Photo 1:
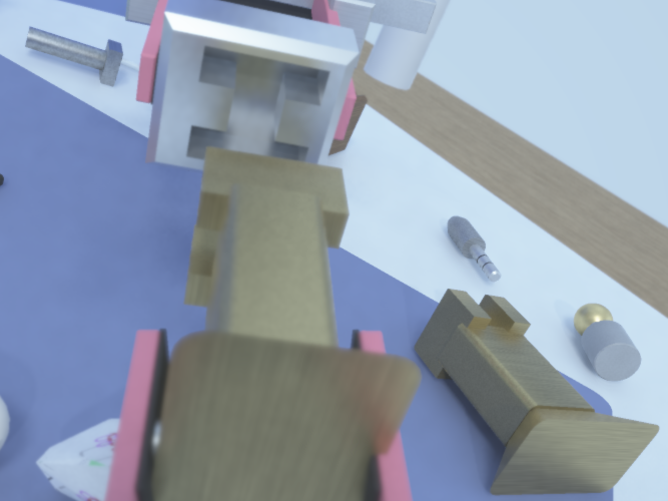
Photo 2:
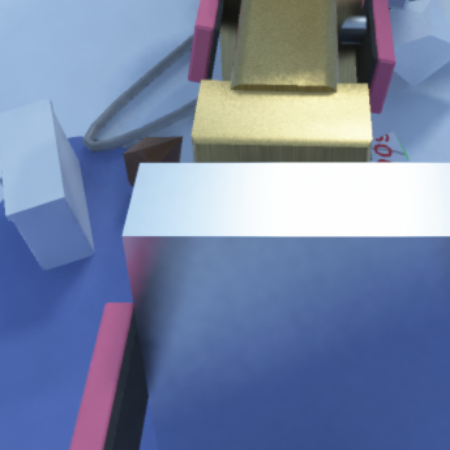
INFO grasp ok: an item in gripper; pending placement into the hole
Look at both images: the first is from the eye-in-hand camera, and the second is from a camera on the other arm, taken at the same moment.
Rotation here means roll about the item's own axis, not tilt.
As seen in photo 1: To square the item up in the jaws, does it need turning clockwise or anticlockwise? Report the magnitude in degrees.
10° anticlockwise

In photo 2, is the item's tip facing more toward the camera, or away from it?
toward

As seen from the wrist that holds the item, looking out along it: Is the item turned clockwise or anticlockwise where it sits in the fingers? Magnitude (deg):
10° clockwise

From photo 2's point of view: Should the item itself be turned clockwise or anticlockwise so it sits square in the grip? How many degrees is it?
10° clockwise
